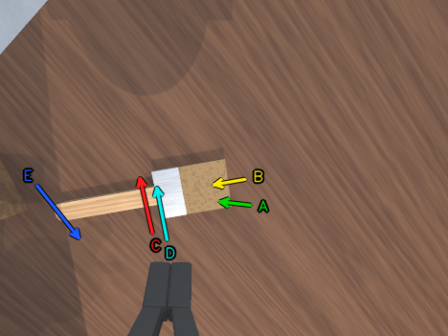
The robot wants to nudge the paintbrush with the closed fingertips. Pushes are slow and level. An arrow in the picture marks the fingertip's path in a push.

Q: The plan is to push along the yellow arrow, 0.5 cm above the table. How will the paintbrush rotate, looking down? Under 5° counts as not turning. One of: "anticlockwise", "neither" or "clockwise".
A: neither
